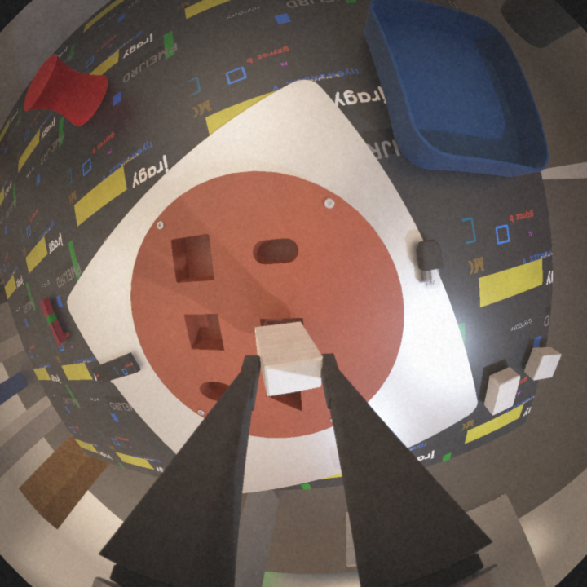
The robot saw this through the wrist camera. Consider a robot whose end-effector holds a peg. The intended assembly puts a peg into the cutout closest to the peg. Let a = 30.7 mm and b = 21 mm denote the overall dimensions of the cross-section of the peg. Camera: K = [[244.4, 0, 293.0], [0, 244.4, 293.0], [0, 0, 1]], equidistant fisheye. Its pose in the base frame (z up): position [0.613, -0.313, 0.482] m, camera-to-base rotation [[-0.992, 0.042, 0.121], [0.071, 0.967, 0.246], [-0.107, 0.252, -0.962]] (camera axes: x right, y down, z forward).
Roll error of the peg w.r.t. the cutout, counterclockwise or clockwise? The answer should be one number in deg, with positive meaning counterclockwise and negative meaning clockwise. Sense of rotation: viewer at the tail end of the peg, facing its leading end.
-3
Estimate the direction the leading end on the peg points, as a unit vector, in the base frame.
[0.34, -0.11, -0.93]
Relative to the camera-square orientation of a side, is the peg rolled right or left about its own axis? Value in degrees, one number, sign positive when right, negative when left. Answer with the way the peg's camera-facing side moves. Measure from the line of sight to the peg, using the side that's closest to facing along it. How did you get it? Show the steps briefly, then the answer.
Across its leading end, its midline runs from (257, 340) to (298, 334)
Square to the camera, that would run from (259, 344) to (297, 329)
So it's rolled about 16° right
Answer: 16
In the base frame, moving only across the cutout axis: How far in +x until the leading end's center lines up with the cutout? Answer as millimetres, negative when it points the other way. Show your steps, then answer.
Move right ≈ 1.5 mm, along [-0.91, 0.41, 0.00]
Move away from the camera ≈ 0.8 mm, along [0.41, 0.91, 0.00]
x: 1.5 × -0.91 + 0.8 × 0.41 = -1.0 mm
Answer: -1.0
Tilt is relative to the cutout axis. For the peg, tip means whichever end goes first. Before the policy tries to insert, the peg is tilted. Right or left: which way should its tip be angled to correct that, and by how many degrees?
Right, 21 degrees
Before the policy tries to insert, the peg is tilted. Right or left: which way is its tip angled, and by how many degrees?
Left, 21 degrees
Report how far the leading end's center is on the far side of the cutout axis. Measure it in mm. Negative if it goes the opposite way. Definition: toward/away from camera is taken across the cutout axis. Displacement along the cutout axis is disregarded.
-0.8
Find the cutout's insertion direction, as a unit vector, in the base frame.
[0.00, 0.00, -1.00]
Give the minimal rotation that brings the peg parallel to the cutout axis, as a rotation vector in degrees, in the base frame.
[7, 20, 0]
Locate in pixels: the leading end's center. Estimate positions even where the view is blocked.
(278, 337)
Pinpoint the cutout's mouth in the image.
(282, 332)
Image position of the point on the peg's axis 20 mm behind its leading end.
(284, 353)
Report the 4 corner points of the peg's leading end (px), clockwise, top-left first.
(256, 327), (298, 322), (298, 346), (258, 351)
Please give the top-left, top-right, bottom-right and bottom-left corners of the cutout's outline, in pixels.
(259, 318), (303, 317), (304, 345), (263, 345)
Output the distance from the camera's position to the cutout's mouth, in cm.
17.8 cm
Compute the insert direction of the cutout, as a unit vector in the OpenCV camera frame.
[0.11, -0.25, 0.96]
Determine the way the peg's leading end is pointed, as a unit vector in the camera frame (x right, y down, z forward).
[-0.25, -0.33, 0.91]
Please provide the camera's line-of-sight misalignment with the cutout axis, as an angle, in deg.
25
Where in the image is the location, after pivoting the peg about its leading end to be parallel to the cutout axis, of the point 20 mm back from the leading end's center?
(272, 351)
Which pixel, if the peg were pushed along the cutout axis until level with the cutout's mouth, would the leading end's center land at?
(280, 330)
